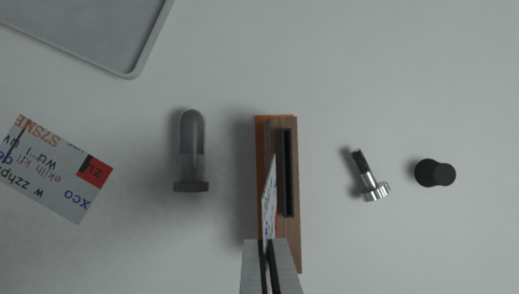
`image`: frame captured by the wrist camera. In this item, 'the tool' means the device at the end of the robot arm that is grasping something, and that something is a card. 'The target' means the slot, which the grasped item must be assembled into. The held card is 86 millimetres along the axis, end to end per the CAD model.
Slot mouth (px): [287, 172]
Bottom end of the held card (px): [275, 194]
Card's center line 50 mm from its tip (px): [270, 225]
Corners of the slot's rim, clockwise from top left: [284, 130], [289, 130], [291, 215], [286, 215]
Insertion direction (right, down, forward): [-0.07, 0.02, 1.00]
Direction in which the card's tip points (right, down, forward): [0.10, -0.20, 0.98]
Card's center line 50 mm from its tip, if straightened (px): [287, 204]
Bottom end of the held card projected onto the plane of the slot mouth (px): [274, 193]
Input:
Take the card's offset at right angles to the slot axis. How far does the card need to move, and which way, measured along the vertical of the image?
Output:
14 mm toward the top
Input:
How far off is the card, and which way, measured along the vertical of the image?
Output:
14 mm toward the bottom
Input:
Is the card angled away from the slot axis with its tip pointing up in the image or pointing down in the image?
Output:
Up
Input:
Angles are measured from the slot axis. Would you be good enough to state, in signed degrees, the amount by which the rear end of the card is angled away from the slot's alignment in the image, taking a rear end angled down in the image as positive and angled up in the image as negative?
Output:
+12°
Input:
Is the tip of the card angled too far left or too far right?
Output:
Too far right
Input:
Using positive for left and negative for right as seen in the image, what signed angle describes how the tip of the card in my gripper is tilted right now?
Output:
-10°
